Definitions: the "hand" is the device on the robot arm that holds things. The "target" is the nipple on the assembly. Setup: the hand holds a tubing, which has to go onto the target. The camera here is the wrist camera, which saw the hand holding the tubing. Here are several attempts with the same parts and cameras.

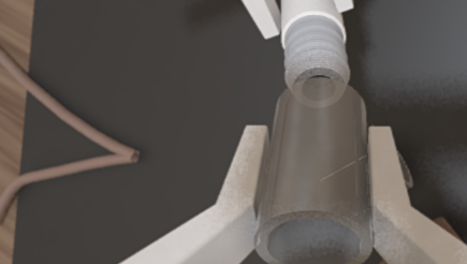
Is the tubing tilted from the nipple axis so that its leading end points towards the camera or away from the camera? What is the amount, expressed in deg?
away, 1°
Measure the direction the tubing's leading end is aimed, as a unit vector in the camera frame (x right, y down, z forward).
[0.01, -0.66, 0.75]

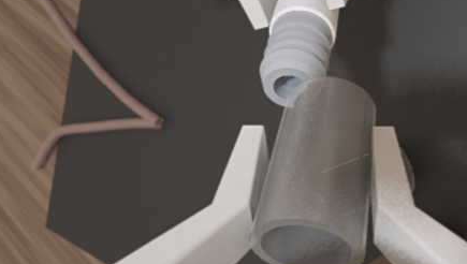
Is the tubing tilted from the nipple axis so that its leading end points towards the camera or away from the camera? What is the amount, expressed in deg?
towards, 1°
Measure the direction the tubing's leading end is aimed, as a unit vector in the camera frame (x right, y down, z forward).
[0.11, -0.71, 0.70]

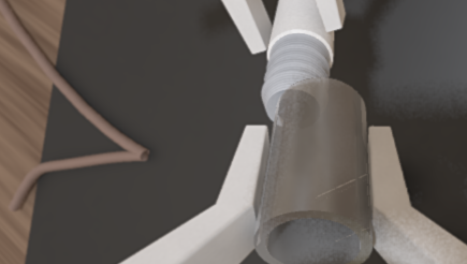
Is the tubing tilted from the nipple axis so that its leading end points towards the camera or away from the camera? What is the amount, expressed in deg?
0°
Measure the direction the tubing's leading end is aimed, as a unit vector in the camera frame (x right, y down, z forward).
[0.01, -0.66, 0.75]

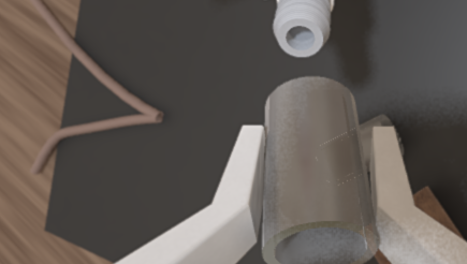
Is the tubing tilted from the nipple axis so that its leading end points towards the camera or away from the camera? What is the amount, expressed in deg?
towards, 4°
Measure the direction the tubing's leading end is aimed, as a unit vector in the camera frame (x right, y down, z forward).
[-0.10, -0.72, 0.69]

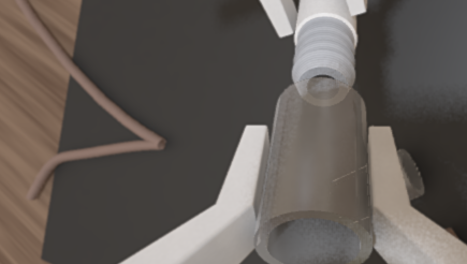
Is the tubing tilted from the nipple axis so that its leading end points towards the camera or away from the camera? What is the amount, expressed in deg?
0°
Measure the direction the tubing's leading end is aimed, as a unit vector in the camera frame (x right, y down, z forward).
[0.01, -0.66, 0.75]

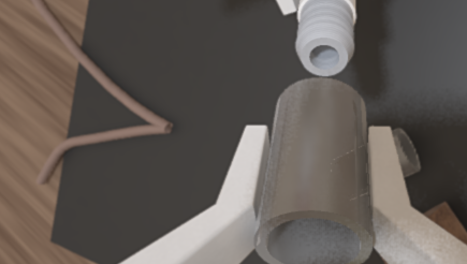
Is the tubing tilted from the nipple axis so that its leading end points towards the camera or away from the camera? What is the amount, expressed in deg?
0°
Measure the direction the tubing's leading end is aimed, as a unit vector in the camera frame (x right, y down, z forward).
[0.01, -0.66, 0.75]

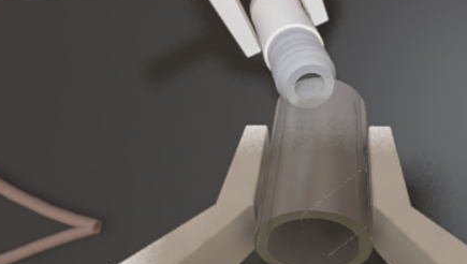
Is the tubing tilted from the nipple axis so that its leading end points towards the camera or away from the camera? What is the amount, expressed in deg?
towards, 4°
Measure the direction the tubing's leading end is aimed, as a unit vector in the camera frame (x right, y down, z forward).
[0.01, -0.66, 0.75]

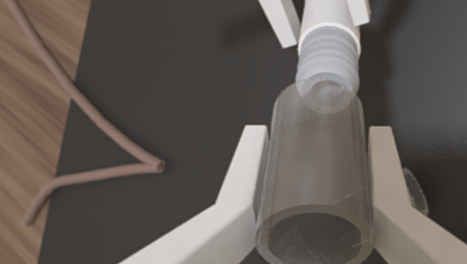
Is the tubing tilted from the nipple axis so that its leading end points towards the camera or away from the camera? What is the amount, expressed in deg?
towards, 2°
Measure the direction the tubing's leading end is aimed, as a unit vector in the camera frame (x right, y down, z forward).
[-0.02, -0.63, 0.78]
